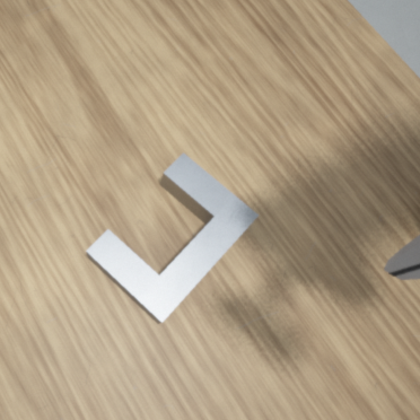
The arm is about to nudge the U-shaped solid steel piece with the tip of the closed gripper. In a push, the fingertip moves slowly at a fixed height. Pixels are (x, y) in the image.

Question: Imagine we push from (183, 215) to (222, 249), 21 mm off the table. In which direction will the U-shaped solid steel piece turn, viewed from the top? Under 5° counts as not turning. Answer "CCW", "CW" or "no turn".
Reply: CW
